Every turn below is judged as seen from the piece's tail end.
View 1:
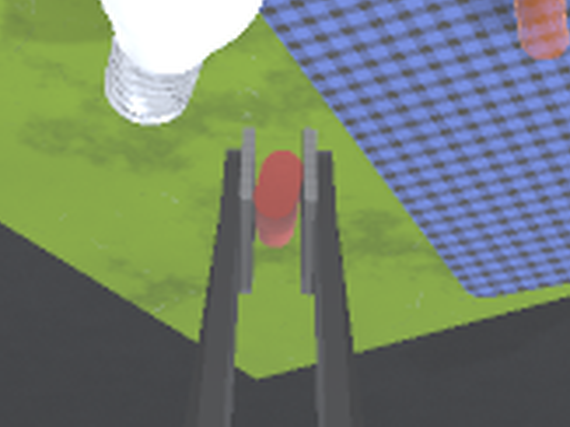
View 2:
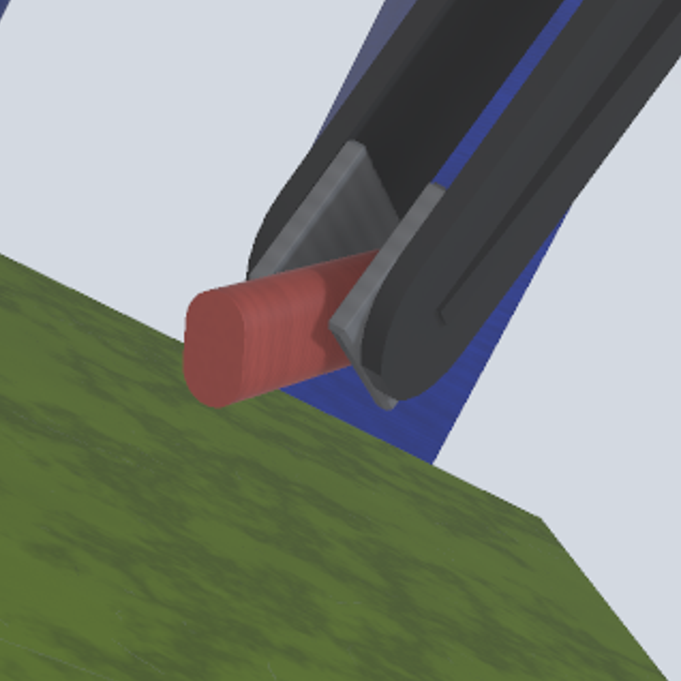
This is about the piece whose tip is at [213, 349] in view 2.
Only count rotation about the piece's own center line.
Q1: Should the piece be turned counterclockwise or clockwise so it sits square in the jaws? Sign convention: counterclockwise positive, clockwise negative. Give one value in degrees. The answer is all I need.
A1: 15.0
